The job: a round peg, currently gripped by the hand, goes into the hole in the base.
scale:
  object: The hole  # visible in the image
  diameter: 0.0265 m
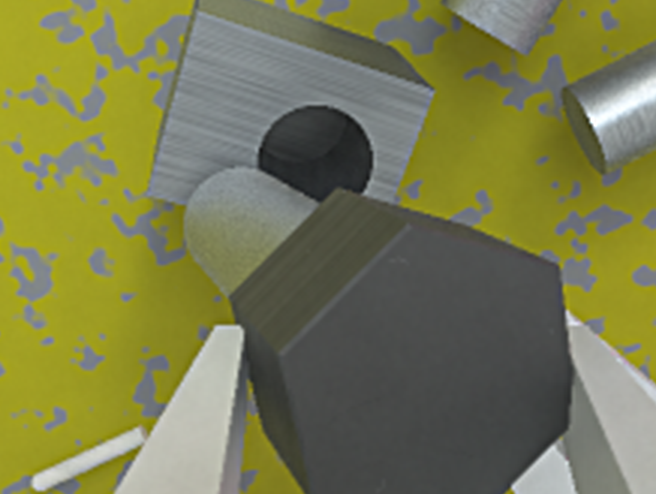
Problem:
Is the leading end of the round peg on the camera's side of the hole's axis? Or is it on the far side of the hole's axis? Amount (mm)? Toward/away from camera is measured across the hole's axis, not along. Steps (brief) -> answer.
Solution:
Tip at [240, 224], hole at [315, 163]
Gap along the axis ≈ 3.4 mm
Pushed straight in, it lands at [239, 220]
Its miss has a component of 40.9 px away from the camera
Scale that way ≈ 4.21 px/mm
Offset = 40.9 / 4.21 = 9.7 mm
Answer: Far side, 9.7 mm

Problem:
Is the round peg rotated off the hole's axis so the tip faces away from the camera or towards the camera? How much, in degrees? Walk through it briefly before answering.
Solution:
Tip at [240, 224]
50 mm back along its center line: [302, 276]
If it were straight, that would be at [247, 316]
The difference has a component of 25.7 px towards the camera
At about 5.03 px/mm, that's 25.7 / 5.03 = 5.1 mm
Its rear end leans asin(5.1 / 50) = 6° that way, so its tip points away from the camera
Answer: Away, 6°

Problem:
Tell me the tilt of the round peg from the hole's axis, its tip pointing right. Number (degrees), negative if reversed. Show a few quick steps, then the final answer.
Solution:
Tip at [240, 224]
50 mm back along its center line: [302, 276]
If it were straight, that would be at [247, 316]
The difference has a component of 61.6 px right
At about 5.49 px/mm, that's 61.6 / 5.49 = 11.2 mm
Its rear end leans asin(11.2 / 50) = 13° that way, so its tip points left
Answer: -13
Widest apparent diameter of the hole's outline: 117 px
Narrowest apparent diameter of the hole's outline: 112 px
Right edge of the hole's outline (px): [372, 152]
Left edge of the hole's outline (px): [258, 174]
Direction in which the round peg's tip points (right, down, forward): [-0.31, -0.29, 0.91]
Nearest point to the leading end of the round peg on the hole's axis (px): [317, 167]
